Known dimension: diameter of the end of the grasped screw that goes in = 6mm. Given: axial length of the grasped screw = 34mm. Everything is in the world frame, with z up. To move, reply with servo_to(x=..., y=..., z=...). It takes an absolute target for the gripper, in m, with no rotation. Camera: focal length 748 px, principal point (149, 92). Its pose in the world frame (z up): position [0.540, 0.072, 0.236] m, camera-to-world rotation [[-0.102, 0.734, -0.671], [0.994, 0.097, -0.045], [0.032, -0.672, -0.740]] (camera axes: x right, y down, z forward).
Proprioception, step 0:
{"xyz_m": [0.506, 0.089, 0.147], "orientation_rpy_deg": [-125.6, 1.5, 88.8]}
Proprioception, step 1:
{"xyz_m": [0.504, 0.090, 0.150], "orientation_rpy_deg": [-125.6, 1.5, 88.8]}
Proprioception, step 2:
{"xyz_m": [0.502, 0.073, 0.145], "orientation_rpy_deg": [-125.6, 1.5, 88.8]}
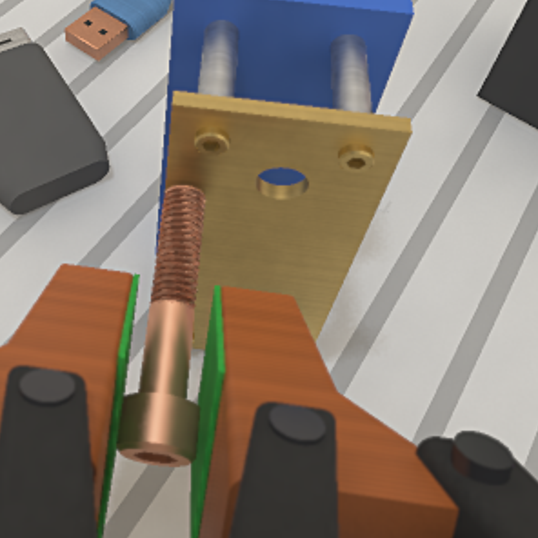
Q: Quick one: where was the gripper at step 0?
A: [0.506, 0.089, 0.147]

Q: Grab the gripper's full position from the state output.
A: [0.502, 0.073, 0.145]

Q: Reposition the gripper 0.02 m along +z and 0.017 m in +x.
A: servo_to(x=0.519, y=0.073, z=0.165)

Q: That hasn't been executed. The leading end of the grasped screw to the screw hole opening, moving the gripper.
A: servo_to(x=0.502, y=0.086, z=0.150)
